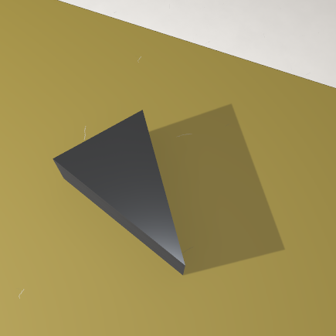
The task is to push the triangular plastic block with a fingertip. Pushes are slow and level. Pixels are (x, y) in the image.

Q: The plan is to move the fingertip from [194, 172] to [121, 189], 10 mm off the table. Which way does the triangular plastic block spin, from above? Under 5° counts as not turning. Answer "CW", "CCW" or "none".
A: none
